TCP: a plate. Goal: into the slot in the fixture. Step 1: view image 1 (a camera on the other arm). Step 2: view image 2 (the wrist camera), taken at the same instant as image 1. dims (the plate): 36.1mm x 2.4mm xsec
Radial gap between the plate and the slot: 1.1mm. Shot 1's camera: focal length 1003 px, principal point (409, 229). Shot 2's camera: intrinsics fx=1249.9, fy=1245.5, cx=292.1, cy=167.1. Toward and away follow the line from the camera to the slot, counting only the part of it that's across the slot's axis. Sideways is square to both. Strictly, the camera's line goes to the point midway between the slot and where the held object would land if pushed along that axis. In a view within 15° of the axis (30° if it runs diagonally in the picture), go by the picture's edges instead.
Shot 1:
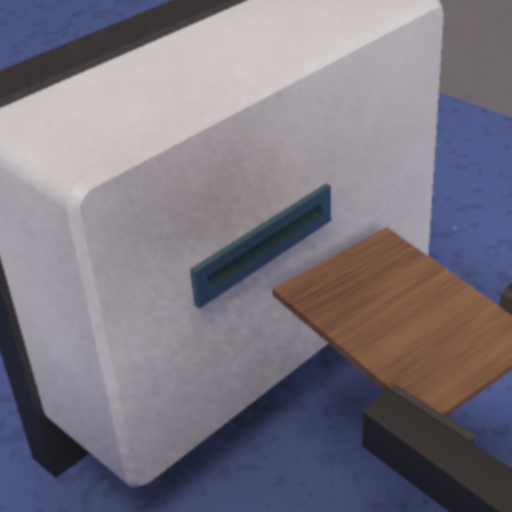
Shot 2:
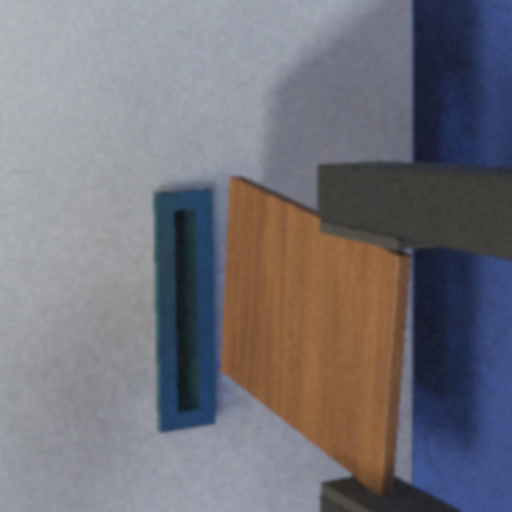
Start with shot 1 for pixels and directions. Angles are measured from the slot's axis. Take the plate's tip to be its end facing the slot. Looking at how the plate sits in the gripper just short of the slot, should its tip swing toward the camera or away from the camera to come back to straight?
Its tip should swing 5° toward the camera.
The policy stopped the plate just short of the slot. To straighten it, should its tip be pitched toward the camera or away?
Its tip should be pitched toward the camera.
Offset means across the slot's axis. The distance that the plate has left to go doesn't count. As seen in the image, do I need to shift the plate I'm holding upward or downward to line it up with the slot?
downward
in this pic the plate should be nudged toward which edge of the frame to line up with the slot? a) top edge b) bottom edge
b
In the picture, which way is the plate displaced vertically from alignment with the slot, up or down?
Up
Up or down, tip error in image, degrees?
Up 6°
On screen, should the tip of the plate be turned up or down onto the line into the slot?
down
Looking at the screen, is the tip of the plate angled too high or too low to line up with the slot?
Too high
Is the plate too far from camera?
Yes
